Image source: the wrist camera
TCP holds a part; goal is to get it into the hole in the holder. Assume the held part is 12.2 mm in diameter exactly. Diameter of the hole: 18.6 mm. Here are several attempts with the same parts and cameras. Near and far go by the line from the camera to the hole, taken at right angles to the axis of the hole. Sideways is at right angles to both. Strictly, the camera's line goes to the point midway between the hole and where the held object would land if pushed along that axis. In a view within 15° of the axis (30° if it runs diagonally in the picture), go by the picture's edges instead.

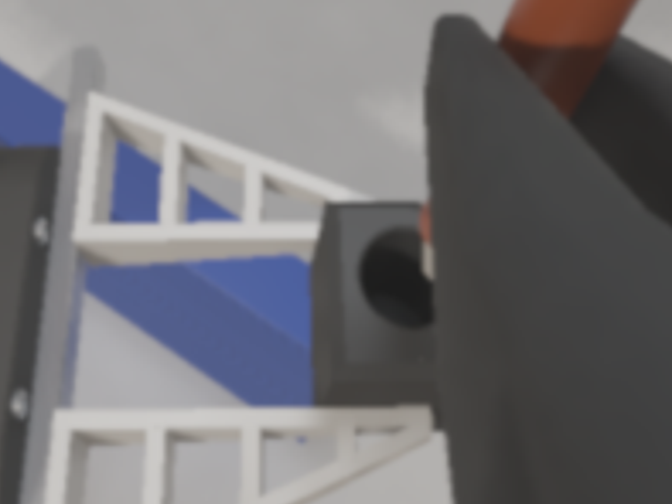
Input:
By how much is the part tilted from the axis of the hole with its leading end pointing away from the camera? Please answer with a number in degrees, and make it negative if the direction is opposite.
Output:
0

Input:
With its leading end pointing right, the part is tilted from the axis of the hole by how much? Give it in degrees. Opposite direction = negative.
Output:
0

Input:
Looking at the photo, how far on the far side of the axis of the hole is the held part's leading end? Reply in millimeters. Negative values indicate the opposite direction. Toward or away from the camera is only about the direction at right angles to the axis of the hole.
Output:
-2.2

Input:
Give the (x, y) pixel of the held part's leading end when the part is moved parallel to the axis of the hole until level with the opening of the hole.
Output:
(421, 295)

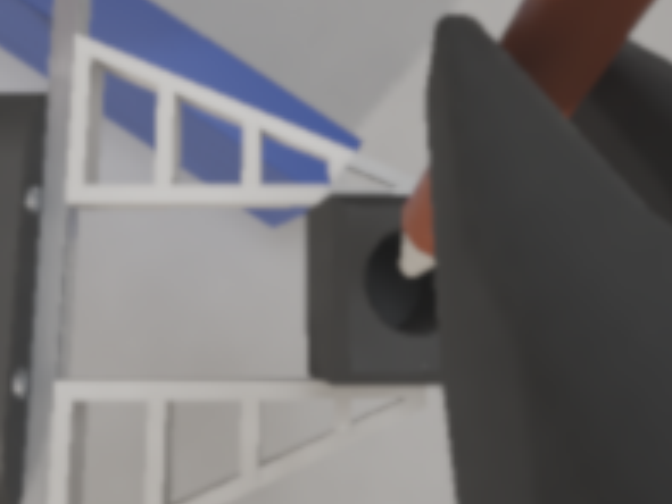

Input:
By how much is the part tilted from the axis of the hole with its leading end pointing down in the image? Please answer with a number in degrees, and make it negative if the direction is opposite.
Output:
17

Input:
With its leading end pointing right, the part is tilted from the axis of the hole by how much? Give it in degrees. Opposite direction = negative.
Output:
-1

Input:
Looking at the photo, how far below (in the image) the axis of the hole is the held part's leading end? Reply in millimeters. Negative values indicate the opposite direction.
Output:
-0.1

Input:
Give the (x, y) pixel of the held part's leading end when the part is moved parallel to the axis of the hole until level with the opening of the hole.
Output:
(398, 278)

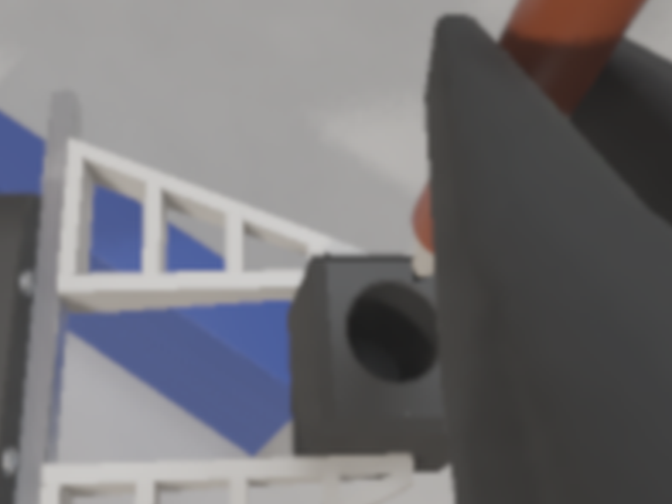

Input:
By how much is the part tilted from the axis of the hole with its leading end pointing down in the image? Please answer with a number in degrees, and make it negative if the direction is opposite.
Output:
0

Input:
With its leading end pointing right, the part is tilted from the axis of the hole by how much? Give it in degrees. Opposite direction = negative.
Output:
2

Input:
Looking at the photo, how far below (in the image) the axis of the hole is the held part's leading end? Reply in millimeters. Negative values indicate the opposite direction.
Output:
-3.3

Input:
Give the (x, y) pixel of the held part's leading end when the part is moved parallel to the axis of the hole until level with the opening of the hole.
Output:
(393, 312)

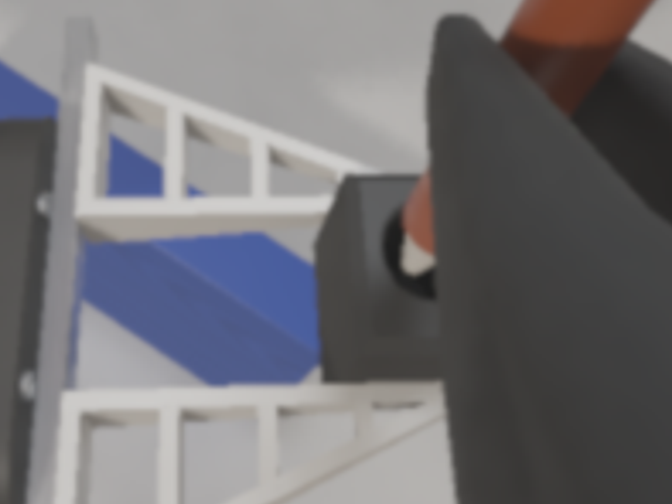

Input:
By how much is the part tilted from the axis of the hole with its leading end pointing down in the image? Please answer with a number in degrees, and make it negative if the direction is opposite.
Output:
0

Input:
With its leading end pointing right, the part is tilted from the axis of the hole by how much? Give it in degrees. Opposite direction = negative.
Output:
0

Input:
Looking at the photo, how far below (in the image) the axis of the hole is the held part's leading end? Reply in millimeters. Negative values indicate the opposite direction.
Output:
5.3

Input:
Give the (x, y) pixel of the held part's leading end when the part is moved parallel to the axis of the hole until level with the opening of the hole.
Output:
(404, 276)

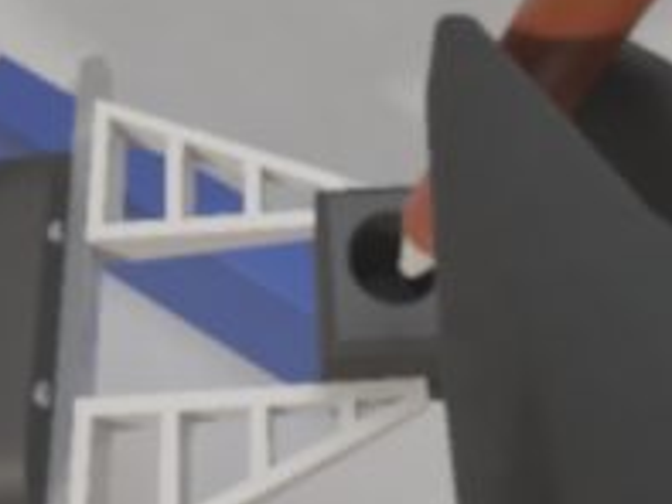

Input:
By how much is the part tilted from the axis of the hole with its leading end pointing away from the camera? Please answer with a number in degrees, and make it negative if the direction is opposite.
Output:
-2

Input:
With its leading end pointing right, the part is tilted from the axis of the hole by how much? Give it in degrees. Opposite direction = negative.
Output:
-8

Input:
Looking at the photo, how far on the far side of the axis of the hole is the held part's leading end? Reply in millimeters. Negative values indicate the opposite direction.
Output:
-10.3

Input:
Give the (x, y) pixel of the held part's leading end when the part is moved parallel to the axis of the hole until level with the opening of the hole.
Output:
(395, 309)
